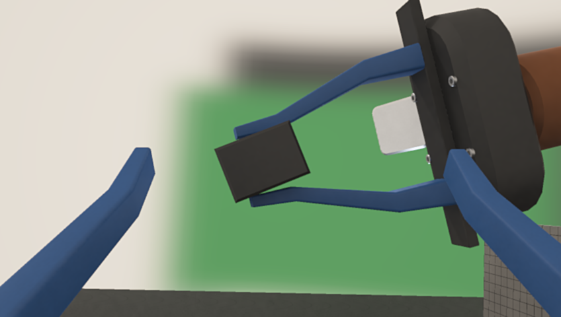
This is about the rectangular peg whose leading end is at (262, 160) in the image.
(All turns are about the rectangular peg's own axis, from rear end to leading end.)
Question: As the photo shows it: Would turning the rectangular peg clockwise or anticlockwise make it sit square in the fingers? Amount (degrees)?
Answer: Clockwise, 9°
